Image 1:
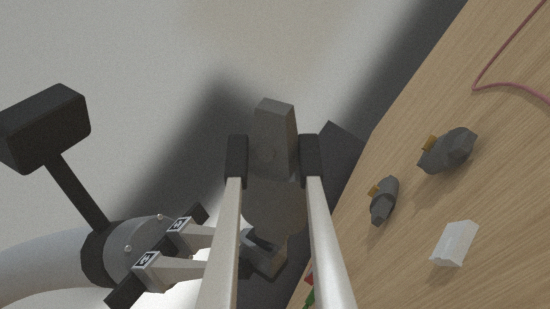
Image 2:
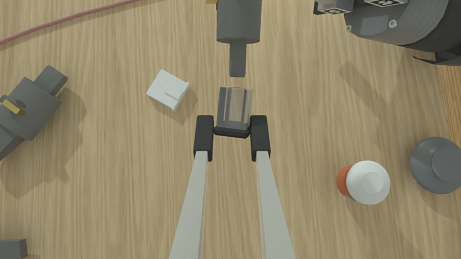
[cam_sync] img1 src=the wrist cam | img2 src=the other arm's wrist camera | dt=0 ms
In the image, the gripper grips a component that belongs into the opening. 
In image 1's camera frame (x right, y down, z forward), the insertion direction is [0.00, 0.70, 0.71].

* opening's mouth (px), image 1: [261, 239]
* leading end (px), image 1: [272, 237]
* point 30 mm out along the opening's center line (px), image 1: [259, 206]
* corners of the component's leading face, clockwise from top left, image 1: [262, 227], [287, 237], [282, 247], [256, 236]
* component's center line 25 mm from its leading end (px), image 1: [272, 206]
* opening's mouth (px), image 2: [238, 87]
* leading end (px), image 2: [236, 77]
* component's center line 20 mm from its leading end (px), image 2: [238, 38]
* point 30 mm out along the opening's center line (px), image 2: [244, 27]
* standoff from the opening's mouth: 5 mm
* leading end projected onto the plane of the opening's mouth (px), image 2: [235, 87]
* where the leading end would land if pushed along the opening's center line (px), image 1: [272, 242]
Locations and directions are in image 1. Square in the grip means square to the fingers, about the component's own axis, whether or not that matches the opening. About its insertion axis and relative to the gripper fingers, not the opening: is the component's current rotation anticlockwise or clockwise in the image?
clockwise
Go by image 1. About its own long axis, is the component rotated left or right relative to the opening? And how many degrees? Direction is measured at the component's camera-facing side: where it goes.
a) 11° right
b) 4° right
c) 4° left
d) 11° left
a
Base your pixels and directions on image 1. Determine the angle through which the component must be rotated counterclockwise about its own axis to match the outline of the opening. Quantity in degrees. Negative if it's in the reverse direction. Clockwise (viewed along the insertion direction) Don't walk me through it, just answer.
-11
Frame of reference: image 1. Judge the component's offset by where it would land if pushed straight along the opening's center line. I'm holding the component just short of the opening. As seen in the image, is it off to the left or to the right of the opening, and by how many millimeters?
To the right, 6 mm
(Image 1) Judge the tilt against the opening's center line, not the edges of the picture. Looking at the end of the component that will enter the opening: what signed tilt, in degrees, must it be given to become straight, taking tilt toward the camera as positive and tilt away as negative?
-4°
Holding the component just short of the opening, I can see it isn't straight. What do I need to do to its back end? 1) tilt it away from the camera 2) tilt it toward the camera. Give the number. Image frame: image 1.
2
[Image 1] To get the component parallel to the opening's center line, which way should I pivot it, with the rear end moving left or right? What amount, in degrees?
left, 1°
